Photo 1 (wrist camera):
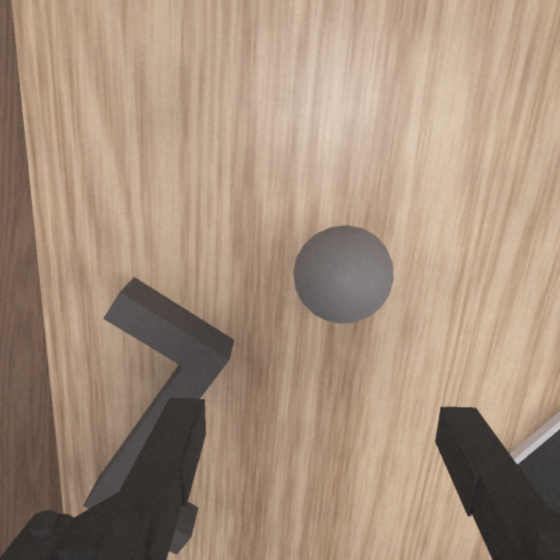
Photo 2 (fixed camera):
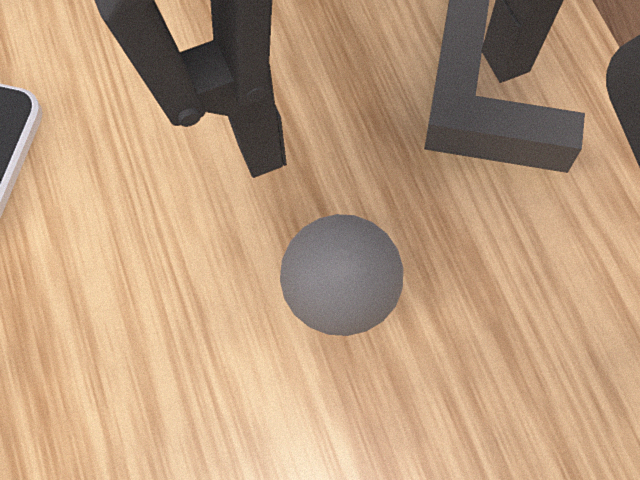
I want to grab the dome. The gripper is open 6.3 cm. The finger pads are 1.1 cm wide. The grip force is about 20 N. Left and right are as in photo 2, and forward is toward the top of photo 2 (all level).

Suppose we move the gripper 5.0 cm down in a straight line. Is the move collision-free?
Yes
